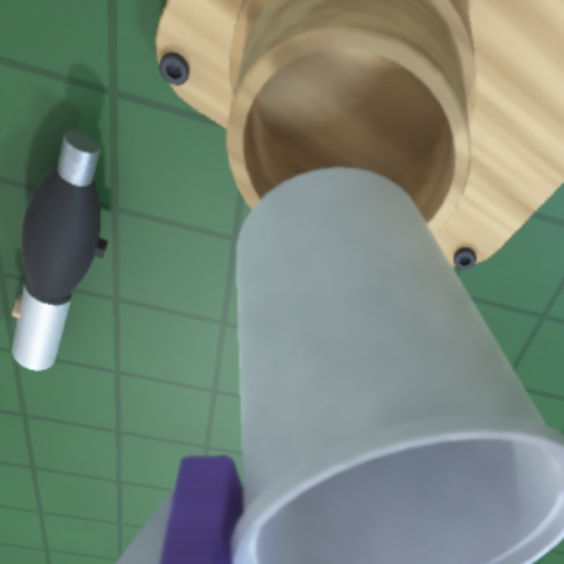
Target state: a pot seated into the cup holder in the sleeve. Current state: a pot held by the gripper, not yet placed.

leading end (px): [332, 253]
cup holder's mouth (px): [350, 162]
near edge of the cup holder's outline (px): [358, 49]
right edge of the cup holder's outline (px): [453, 175]
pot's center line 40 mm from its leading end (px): [401, 490]

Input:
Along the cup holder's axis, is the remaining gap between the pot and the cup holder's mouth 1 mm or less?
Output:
no
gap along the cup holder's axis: 1.45 cm
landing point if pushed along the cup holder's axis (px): [337, 192]

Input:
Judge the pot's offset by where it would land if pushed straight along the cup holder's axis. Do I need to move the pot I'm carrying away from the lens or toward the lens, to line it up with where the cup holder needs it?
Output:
I need to move it toward the lens.

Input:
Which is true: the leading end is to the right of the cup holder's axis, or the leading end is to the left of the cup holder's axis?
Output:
left

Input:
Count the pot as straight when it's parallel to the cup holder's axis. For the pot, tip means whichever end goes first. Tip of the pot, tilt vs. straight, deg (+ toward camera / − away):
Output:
3°

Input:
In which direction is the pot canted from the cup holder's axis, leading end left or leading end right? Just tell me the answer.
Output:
left

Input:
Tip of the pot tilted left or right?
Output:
Left
